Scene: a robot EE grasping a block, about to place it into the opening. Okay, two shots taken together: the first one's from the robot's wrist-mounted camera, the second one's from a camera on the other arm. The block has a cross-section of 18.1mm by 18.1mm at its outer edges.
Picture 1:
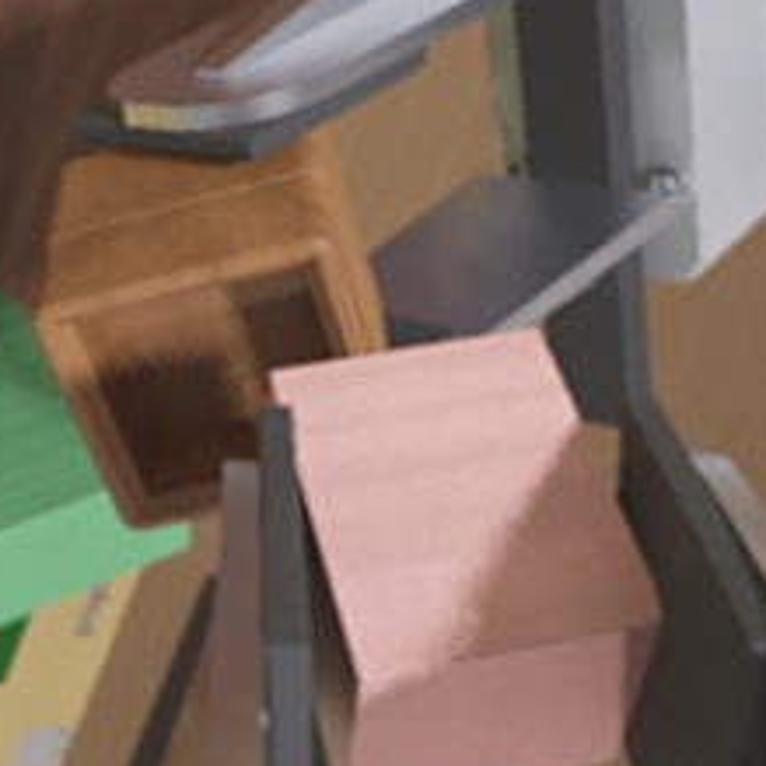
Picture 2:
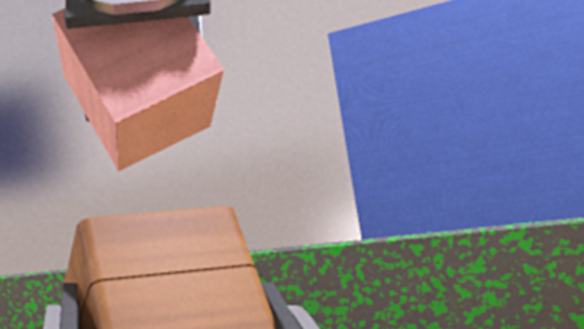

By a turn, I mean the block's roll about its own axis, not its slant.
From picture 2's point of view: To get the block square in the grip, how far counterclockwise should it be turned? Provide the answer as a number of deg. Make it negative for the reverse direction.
-2
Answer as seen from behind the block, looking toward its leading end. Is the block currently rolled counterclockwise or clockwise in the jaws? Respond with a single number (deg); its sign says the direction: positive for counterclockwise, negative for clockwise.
-2
